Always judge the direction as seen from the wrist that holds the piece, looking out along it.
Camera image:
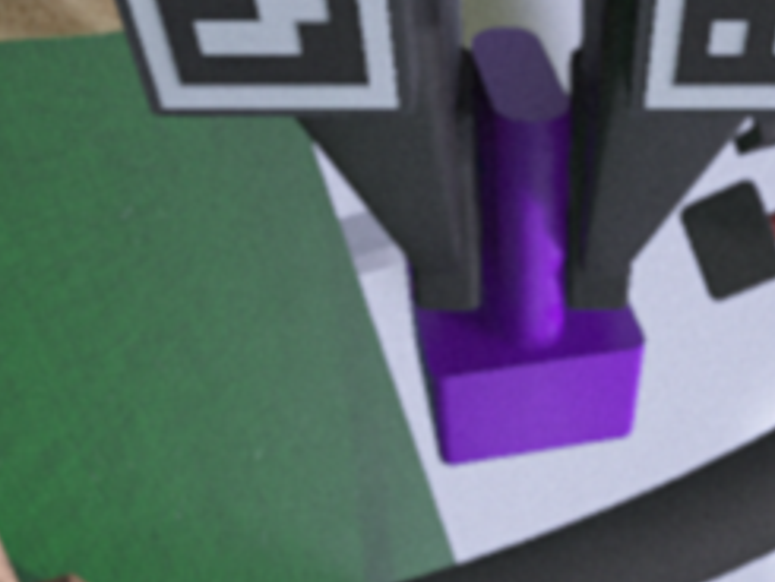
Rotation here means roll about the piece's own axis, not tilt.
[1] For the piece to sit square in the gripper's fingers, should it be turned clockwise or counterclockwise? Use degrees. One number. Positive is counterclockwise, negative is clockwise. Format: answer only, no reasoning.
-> -12.2

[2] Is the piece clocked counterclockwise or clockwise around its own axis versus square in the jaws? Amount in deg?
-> Counterclockwise, 12.2°
